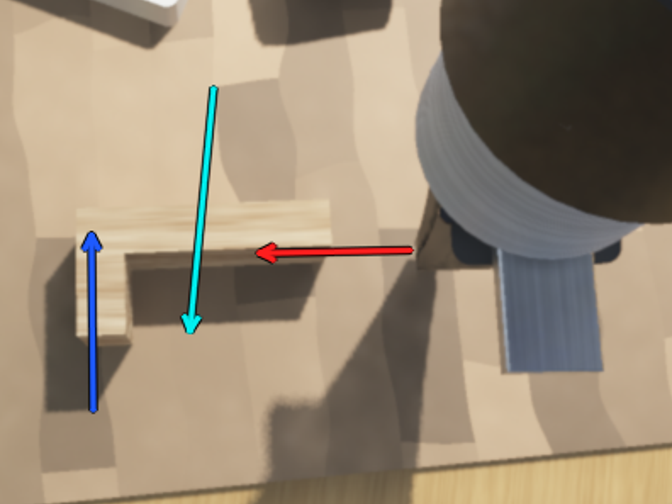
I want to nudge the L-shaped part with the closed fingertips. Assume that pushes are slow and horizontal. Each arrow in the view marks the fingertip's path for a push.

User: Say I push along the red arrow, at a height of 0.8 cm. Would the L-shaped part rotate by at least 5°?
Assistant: No
